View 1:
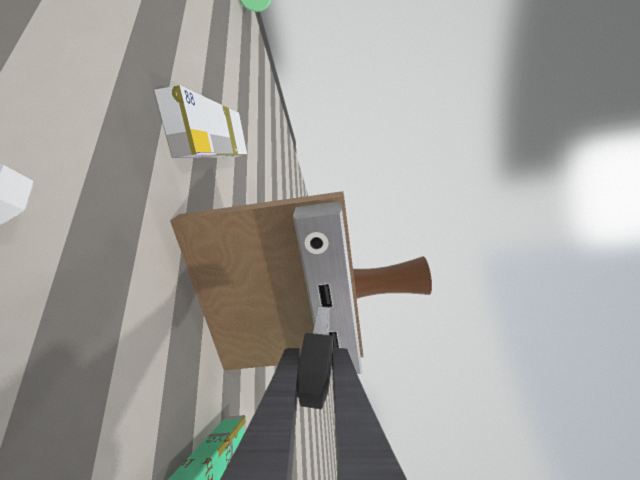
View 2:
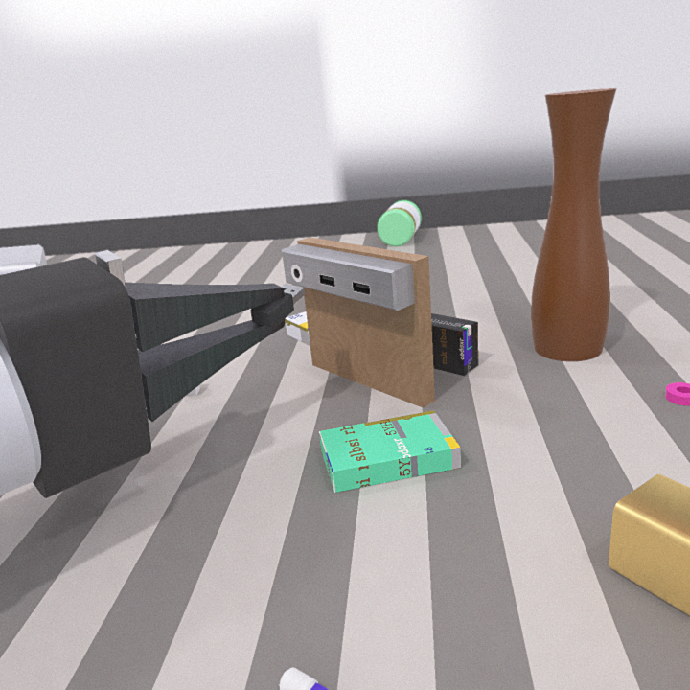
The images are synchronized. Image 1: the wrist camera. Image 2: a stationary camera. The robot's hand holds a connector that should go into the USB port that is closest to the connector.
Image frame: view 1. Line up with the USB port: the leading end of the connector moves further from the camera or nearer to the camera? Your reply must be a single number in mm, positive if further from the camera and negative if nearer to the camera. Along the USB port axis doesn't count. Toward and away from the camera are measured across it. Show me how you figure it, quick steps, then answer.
View 1: tip at [323, 316], USB port at [325, 296]
View 2: tip at [295, 288], USB port at [327, 280]
Let g be the gap along the axis, d the offset away from view 1's camera, and s the offset to the right in view 1
s ≈ -0.5 mm
In view 1 it looks 7.6 mm out along the axis: 0.55 g + 0.84 d = 7.6
In view 2 it looks 17.4 mm out along the axis: 0.79 g - 0.53 d - 0.3 s = 17.4
Solving: g = 19.4 mm, d = -3.6 mm
Answer: 3.6

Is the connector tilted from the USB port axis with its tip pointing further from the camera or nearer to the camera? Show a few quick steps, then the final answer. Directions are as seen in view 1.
Tip at [323, 316]
30 mm back along its center line: [311, 396]
If it were straight, that would be at [322, 379]
The difference has a component of 21.9 px further from the camera
At about 2.4 px/mm, that's 21.9 / 2.4 = 9.1 mm
Its tail end leans asin(9.1 / 30) = 18° that way, so its tip points nearer to the camera
Answer: nearer

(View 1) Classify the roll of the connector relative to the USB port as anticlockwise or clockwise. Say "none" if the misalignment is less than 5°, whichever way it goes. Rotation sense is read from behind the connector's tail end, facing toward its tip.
clockwise

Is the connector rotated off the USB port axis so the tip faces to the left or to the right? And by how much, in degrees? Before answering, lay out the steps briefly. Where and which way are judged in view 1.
Tip at [323, 316]
30 mm back along its center line: [311, 396]
If it were straight, that would be at [322, 379]
The difference has a component of 11.5 px to the left
At about 3.28 px/mm, that's 11.5 / 3.28 = 3.5 mm
Its tail end leans asin(3.5 / 30) = 7° that way, so its tip points to the right
Answer: right, 7°

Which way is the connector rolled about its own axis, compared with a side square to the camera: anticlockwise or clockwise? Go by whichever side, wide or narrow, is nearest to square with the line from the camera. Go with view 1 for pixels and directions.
anticlockwise
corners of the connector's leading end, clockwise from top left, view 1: [317, 306], [329, 307], [329, 325], [318, 324]
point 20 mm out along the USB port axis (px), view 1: [325, 324]
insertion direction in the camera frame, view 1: [0.02, -0.39, 0.92]
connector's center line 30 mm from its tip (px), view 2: [261, 316]
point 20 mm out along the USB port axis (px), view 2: [298, 290]
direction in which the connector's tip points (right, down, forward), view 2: [0.49, -0.52, 0.70]
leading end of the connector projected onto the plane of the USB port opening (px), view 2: [322, 279]
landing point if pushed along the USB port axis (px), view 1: [324, 289]
